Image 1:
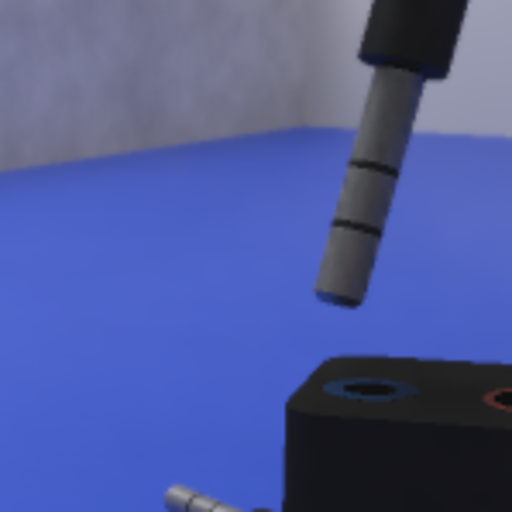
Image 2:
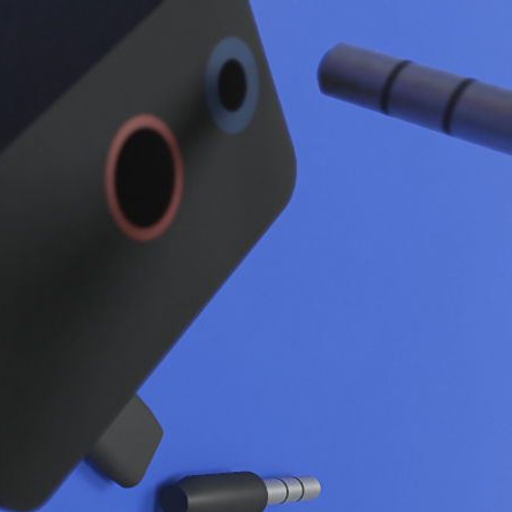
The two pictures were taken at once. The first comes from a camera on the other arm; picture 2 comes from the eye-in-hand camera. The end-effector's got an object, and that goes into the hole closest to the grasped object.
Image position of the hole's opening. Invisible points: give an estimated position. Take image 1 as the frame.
(370, 389)
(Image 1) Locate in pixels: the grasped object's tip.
(336, 304)
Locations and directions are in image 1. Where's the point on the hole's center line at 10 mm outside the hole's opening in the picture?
(373, 309)
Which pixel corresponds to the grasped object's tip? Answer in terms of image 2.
(328, 66)
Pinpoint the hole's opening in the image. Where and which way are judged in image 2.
(232, 85)
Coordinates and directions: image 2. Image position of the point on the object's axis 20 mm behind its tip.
(489, 115)
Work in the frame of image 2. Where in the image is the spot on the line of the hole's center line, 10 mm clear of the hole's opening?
(306, 79)
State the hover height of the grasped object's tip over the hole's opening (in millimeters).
10 mm
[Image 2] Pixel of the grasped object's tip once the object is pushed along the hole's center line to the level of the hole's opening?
(252, 73)
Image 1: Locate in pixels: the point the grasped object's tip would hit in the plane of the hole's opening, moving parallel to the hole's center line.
(333, 384)
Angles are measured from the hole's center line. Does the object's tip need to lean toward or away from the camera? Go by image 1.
It needs to lean away from the camera.
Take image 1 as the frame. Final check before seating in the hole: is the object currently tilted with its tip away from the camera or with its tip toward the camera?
It is tilted with its tip 14.9° toward the camera.
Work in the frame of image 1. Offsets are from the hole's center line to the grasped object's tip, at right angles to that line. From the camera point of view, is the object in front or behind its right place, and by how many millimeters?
Behind, 2 mm
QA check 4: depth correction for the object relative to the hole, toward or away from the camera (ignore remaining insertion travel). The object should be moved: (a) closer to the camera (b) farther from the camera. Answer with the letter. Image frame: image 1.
a
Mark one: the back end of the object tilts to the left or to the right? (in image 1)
right
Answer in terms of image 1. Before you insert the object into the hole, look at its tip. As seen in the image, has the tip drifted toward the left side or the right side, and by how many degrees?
The left side, 13.1 degrees
